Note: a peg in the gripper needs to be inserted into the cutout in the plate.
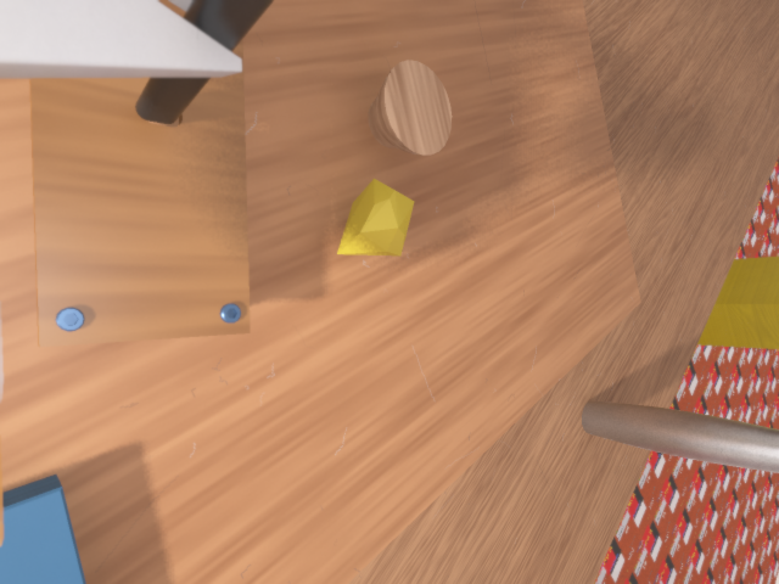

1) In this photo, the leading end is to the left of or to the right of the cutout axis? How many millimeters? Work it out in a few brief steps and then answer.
Leading end at (156,111), cutout at (161,112)
Gap along the axis ≈ 0.4 mm
Pushed straight in, it lands at (156,111)
Its miss has a component of 5.5 px to the left
Scale that way ≈ 4.63 px/mm
Offset = 5.5 / 4.63 = 1.2 mm
=> 1.2 mm left

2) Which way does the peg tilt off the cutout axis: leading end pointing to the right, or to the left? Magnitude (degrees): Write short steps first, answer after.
Leading end at (156,111)
50 mm back along its center line: (227,6)
If it were straight, that would be at (246,14)
The difference has a component of 19.7 px to the left
At about 6.68 px/mm, that's 19.7 / 6.68 = 2.9 mm
Its top leans asin(2.9 / 50) = 3° that way, so its leading end points to the right
=> 3 degrees right

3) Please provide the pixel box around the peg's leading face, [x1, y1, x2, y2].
[135, 97, 177, 124]

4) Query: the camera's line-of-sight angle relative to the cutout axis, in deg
25

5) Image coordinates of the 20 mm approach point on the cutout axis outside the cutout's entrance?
(189,83)

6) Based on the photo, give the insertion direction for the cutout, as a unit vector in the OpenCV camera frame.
[-0.63, 0.00, 0.77]

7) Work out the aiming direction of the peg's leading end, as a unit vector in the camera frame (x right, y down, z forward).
[-0.59, 0.00, 0.81]

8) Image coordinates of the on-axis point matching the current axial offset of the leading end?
(162,112)
